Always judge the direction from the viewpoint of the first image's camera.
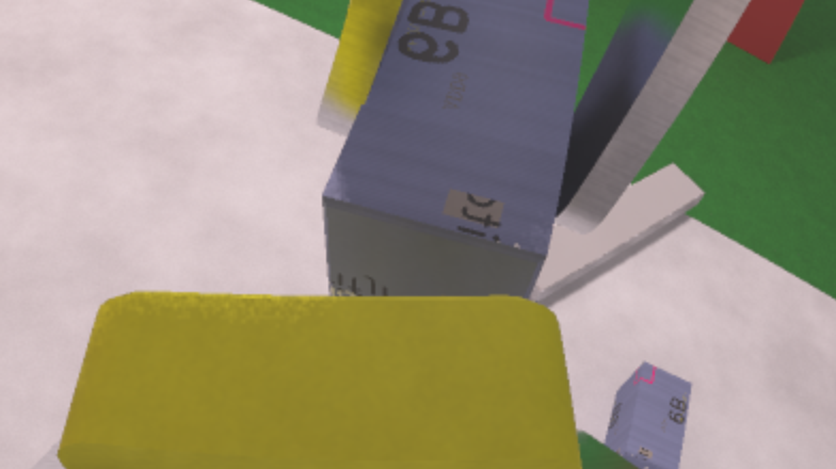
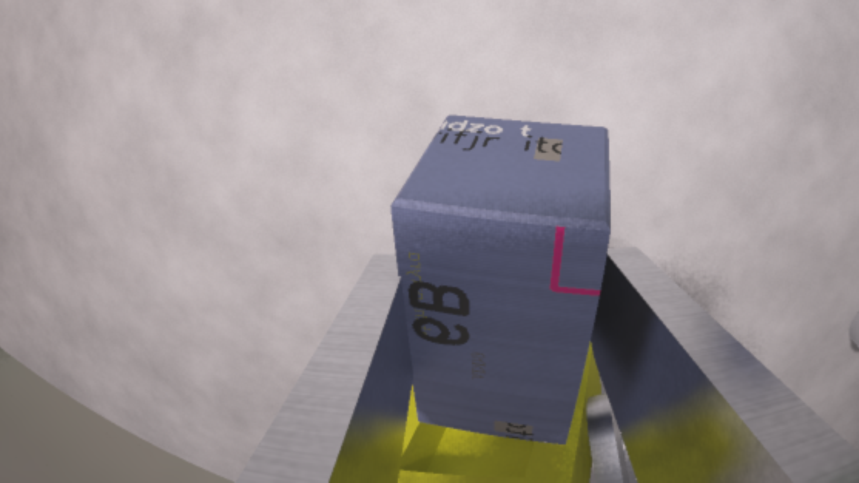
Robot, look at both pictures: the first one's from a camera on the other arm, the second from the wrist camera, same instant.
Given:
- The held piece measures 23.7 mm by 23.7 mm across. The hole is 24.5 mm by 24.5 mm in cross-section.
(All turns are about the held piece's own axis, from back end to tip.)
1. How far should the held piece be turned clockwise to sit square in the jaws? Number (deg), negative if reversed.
13
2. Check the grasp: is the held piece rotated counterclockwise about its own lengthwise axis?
Yes
